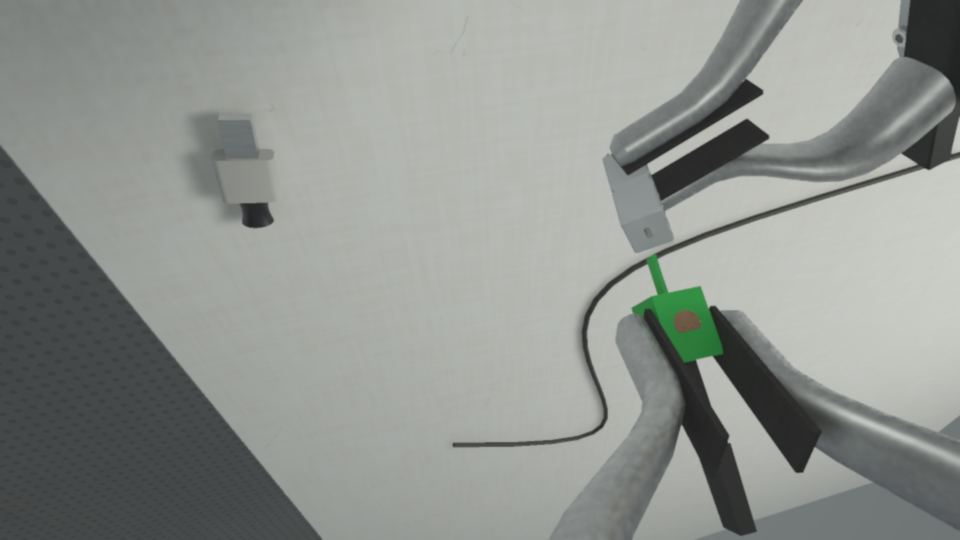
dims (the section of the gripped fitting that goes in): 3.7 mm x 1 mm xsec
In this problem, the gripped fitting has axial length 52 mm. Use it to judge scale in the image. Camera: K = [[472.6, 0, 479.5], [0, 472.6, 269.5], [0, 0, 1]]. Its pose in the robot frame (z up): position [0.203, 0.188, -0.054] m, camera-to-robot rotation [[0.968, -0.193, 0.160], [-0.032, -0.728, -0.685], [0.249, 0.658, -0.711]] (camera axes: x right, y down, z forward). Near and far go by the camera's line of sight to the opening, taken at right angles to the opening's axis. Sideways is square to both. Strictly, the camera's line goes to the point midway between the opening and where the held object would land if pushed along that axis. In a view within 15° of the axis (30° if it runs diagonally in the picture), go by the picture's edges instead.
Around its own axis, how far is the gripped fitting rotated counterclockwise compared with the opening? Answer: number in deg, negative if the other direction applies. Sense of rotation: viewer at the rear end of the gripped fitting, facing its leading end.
-30

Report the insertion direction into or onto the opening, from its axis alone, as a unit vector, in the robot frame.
[0.24, 0.14, -0.96]

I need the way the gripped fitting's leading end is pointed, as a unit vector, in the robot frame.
[0.02, 0.51, -0.86]

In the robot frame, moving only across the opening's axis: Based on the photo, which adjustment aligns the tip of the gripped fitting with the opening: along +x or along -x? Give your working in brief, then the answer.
Move right ≈ 1.0 mm, along [0.87, 0.41, 0.27]
Move farther from the camera ≈ 0.8 mm, along [0.43, -0.90, -0.03]
x: 1.0 × 0.87 + 0.8 × 0.43 = 1.2 mm
Final answer: +x

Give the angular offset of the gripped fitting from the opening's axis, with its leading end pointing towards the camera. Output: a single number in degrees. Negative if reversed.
26

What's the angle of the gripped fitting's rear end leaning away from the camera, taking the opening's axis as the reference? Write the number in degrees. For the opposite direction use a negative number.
26

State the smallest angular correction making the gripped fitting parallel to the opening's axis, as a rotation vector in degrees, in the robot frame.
[-22, -11, -7]

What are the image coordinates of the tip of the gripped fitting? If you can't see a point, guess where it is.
(650, 257)

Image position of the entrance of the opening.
(648, 233)

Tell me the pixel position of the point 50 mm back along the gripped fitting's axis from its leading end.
(736, 519)

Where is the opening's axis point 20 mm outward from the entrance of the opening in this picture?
(673, 310)

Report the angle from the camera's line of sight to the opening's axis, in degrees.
50°

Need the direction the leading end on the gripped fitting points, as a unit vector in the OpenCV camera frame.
[-0.21, -0.94, 0.26]

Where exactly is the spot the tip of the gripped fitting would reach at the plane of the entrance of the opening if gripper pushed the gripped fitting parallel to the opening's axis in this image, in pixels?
(643, 232)
